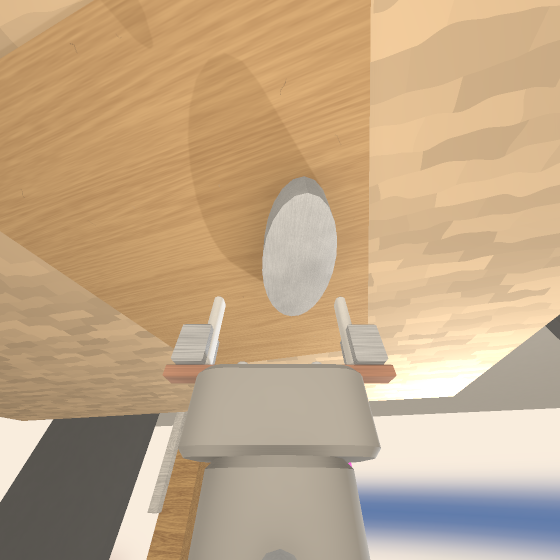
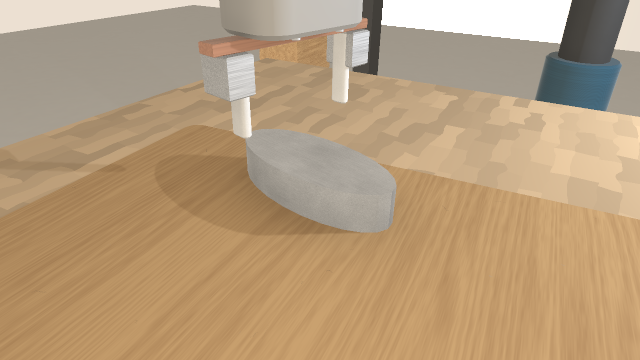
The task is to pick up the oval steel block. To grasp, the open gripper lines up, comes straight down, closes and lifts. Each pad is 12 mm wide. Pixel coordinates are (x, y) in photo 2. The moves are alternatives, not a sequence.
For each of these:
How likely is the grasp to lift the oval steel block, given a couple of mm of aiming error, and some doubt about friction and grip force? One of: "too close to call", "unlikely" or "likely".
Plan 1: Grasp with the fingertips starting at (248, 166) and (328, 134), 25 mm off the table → too close to call
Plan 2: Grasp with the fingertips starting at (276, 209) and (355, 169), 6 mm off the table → likely
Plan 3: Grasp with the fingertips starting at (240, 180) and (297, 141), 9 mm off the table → unlikely
